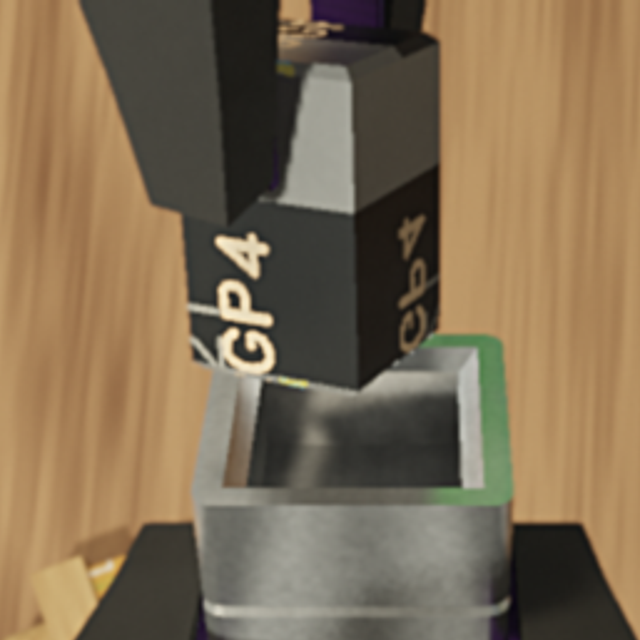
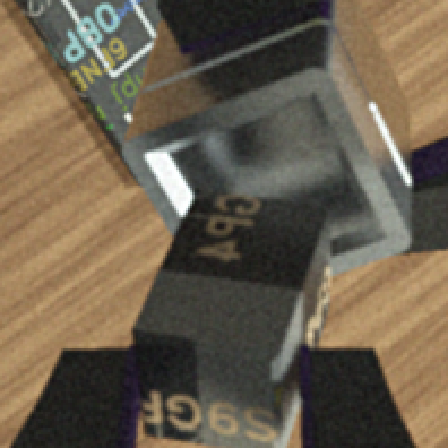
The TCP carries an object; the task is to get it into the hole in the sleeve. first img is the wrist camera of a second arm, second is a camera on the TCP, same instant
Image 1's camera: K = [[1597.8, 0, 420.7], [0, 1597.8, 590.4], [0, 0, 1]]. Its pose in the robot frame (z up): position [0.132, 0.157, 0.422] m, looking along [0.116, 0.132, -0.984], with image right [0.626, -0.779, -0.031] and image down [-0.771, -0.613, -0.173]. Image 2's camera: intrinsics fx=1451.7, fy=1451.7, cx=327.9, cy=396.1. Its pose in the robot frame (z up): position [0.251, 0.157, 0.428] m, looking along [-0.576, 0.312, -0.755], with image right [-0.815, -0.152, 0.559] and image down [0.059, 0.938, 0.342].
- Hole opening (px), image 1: (356, 413)
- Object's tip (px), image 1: (319, 353)
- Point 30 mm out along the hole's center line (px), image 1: (346, 82)
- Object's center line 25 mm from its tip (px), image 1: (308, 53)
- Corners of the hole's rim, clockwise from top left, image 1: (260, 357), (459, 357), (463, 475), (243, 475)
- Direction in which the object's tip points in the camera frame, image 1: [0.00, 0.86, 0.50]
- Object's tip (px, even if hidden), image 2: (265, 246)
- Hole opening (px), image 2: (268, 197)
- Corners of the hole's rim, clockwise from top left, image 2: (164, 161), (306, 107), (370, 232), (234, 279)
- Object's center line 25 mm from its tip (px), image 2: (209, 394)
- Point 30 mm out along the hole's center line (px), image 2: (247, 357)
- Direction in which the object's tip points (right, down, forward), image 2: [0.20, -0.69, 0.69]
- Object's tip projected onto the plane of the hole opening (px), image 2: (268, 221)
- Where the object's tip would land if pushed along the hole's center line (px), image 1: (321, 403)

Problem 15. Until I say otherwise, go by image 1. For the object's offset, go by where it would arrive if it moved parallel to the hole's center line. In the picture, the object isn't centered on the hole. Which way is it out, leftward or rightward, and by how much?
Leftward, 3 mm

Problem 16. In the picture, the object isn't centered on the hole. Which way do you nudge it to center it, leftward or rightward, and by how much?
Rightward, 3 mm

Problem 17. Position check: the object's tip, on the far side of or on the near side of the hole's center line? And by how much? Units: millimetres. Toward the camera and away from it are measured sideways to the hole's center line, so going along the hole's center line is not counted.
Far side, 2 mm

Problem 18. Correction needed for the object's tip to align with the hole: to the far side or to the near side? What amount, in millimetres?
Near side, 2 mm

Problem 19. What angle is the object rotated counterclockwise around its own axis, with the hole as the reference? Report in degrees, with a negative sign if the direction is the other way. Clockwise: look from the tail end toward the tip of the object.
-25

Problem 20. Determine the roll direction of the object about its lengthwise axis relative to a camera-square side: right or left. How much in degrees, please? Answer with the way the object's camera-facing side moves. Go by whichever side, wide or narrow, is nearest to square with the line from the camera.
Left, 29°

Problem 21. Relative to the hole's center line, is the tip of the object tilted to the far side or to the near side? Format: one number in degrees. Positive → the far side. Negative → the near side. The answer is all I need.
-10

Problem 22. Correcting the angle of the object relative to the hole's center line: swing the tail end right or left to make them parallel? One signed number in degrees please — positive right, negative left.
0
